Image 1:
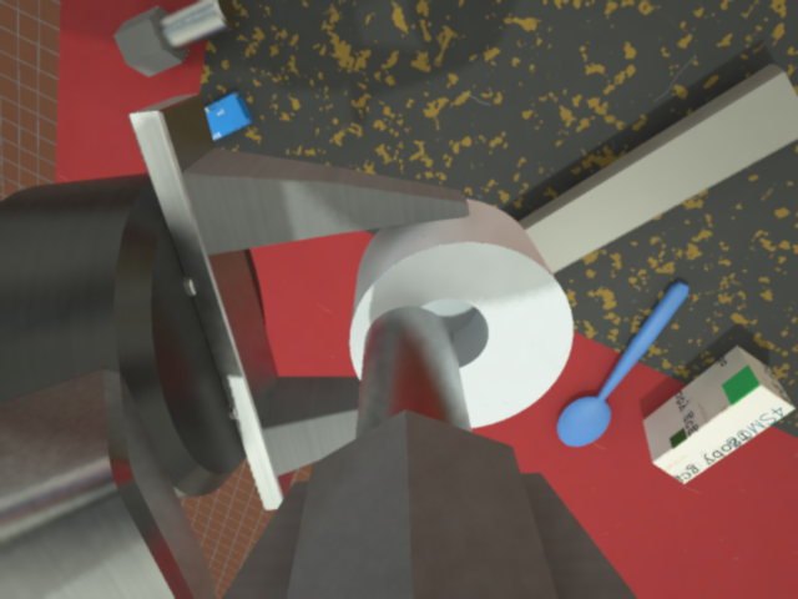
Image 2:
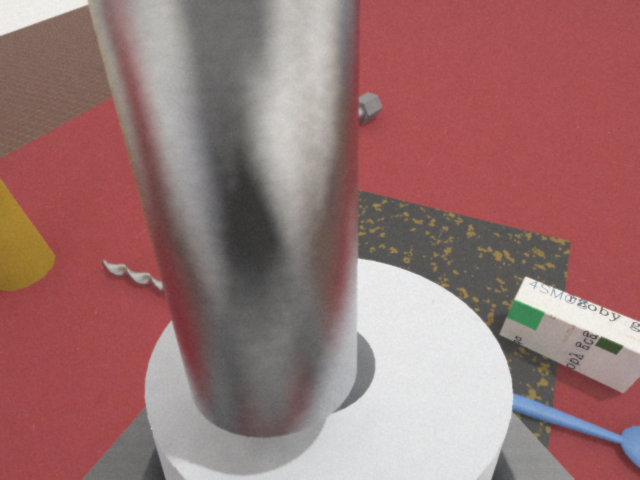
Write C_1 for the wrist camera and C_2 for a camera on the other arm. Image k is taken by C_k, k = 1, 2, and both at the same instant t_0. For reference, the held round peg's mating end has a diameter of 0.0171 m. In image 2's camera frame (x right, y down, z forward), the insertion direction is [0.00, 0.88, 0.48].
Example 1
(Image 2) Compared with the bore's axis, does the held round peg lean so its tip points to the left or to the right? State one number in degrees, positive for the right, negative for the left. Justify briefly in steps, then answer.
Tip at [275, 374]
30 mm back along its center line: [239, 70]
If it were straight, that would be at [254, 70]
The difference has a component of 15.9 px to the left
At about 14.16 px/mm, that's 15.9 / 14.16 = 1.1 mm
Its rear end leans asin(1.1 / 30) = 2° that way, so its tip points to the right
Final answer: 2
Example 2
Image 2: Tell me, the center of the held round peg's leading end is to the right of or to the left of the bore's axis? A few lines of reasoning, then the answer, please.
Tip at [275, 374], bore at [307, 359]
Gap along the axis ≈ 5.3 mm
Pushed straight in, it lands at [278, 409]
Its miss has a component of 30.9 px to the left
Scale that way ≈ 8.35 px/mm
Offset = 30.9 / 8.35 = 3.7 mm
Final answer: Left
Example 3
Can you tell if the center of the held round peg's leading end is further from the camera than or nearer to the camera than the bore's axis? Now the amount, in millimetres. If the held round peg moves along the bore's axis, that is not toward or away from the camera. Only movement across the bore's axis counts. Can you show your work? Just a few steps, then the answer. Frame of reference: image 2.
Image 2: tip at [275, 374], bore at [307, 359]
Image 1: tip at [408, 341], bore at [446, 336]
Let g be the gap along the axis, d the offset away from image 2's camera, and s the offset to the right in image 2
s ≈ -3.7 mm
In image 2 it looks -1.5 mm out along the axis: 0.71 g + 0.7 d + 0.03 s = -1.5
In image 1 it looks -7.4 mm across the axis (right is positive): 1.0 d = -7.4
Solving: g = 5.3 mm, d = -7.4 mm
Final answer: Nearer, 7.4 mm
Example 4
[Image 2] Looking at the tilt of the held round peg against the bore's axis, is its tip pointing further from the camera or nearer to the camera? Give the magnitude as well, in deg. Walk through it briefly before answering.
If it were straight, the held round peg would be seen about 44° from end-on
It's seen about 44° from end-on
Its rear end leans 44 - 44 = 0°
Final answer: 0°
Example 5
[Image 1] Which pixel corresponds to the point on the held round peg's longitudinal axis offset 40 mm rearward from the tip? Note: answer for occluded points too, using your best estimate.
[417, 510]
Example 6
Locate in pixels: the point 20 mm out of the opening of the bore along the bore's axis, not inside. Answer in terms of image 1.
[457, 400]
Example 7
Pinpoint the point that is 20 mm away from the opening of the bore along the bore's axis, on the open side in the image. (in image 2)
[304, 218]
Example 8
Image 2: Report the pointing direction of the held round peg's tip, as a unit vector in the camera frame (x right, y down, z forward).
[0.04, 0.88, 0.47]
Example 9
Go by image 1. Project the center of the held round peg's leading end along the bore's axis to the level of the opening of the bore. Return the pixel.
[407, 327]
